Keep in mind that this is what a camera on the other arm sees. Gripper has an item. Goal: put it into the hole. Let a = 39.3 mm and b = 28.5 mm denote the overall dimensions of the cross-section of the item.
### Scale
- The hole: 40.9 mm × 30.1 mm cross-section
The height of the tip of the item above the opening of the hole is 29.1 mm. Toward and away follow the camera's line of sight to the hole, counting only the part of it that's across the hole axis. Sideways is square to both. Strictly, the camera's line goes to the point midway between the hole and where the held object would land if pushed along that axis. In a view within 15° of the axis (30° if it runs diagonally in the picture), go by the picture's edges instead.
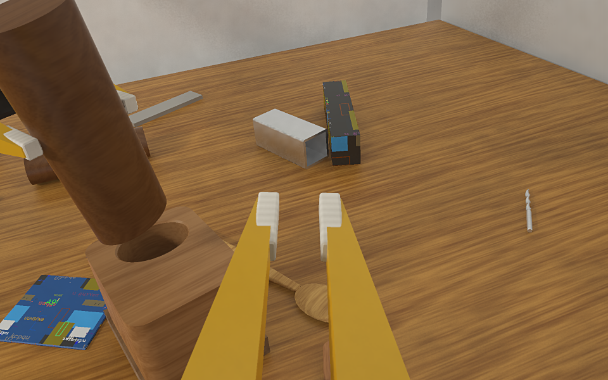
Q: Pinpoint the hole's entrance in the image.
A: [153, 240]
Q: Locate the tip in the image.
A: [132, 216]
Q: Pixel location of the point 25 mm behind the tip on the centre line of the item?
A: [112, 180]
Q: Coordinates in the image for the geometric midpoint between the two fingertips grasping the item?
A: [86, 125]
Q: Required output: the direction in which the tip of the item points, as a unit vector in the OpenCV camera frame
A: [0.15, 0.71, 0.69]
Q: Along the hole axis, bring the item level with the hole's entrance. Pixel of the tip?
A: [146, 260]
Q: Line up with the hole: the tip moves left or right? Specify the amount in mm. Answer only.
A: 6.3 mm right
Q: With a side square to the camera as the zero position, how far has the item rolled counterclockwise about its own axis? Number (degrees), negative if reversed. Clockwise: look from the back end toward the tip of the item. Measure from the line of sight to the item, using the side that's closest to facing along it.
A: +21
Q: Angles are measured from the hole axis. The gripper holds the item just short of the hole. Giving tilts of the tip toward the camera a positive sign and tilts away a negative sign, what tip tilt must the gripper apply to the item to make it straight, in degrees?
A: +8°
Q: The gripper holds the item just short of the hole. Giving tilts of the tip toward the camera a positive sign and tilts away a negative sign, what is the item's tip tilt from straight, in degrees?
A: -8°
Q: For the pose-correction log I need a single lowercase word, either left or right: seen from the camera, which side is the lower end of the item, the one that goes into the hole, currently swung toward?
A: right
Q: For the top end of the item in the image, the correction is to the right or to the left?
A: right
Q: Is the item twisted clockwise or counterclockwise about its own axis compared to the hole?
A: Counterclockwise
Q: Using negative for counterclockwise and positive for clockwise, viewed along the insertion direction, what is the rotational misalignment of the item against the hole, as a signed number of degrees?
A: -17°
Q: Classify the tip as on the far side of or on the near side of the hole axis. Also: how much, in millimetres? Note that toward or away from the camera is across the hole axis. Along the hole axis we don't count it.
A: 16.0 mm to the near side
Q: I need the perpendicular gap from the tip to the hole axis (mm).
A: 17.2
